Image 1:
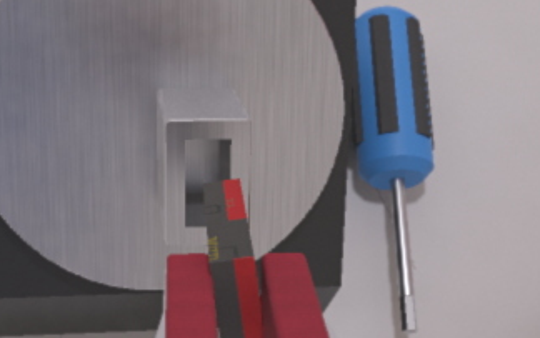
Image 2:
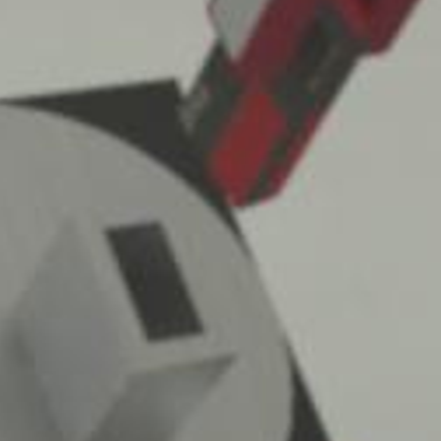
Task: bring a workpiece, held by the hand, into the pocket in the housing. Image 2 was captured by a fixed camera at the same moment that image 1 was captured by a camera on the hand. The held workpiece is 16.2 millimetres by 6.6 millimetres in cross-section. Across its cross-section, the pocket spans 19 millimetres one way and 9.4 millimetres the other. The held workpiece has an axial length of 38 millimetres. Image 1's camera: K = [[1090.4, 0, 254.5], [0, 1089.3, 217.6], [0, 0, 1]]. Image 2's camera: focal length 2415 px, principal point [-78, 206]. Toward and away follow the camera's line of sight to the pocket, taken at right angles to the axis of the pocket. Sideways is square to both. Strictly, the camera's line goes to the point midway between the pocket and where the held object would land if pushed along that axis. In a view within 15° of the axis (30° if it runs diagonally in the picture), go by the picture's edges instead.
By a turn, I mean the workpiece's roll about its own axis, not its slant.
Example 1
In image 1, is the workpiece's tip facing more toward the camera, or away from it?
Away

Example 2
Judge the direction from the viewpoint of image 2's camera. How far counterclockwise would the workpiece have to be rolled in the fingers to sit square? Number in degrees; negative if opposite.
-8
